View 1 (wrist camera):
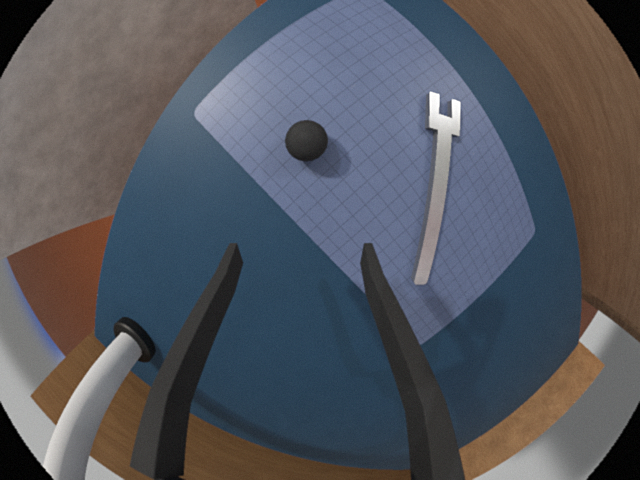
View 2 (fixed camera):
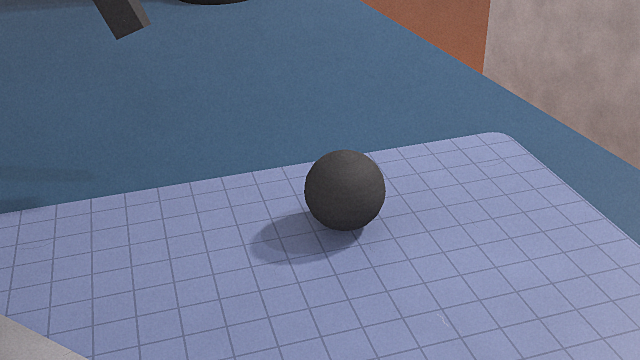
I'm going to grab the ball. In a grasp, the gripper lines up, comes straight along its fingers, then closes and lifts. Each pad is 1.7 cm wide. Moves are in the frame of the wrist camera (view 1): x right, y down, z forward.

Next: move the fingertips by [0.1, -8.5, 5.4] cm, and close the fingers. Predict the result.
It's held firmly, and lifts cleanly.

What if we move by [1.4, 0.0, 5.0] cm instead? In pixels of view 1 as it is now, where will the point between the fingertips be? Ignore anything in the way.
[322, 250]

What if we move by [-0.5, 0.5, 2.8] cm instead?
[296, 258]

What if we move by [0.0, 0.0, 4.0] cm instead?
[304, 250]

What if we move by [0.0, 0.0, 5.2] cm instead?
[305, 249]

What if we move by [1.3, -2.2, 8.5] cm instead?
[321, 225]

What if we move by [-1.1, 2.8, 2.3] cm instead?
[286, 292]

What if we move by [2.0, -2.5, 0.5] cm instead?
[334, 211]

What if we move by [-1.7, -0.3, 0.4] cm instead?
[272, 248]
